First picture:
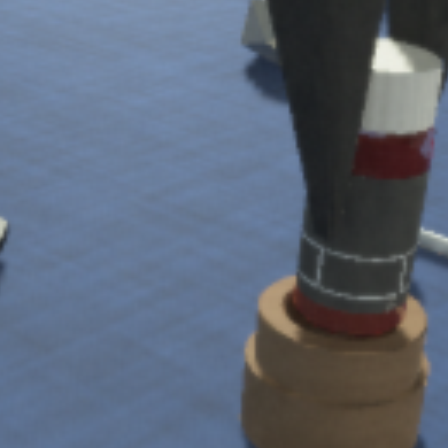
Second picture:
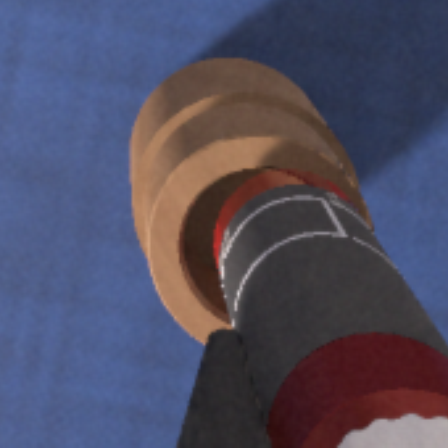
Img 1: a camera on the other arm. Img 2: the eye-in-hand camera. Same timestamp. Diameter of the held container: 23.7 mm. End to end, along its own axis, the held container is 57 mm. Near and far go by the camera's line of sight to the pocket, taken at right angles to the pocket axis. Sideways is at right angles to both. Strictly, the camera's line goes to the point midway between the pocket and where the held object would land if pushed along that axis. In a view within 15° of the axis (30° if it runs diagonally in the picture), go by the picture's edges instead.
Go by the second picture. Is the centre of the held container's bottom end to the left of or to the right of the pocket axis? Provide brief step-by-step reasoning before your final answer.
Leading end at x=286, y=237, pocket at x=261, y=248
Gap along the axis ≈ 1.5 mm
Pushed straight in, it lands at x=284, y=231
Its miss has a component of 27.6 px to the right
Scale that way ≈ 6.17 px/mm
Offset = 27.6 / 6.17 = 4.5 mm
Answer: right
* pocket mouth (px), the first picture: x=343, y=309
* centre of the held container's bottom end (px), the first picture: x=348, y=313
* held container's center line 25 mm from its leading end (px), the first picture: x=363, y=206
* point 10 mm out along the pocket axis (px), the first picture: x=348, y=268
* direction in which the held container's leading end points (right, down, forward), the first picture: [-0.06, 0.82, 0.57]
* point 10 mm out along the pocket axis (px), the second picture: x=277, y=293
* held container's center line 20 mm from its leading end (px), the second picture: x=329, y=333
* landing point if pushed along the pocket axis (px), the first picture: x=347, y=320
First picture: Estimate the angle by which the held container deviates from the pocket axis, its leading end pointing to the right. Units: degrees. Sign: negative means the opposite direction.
-1
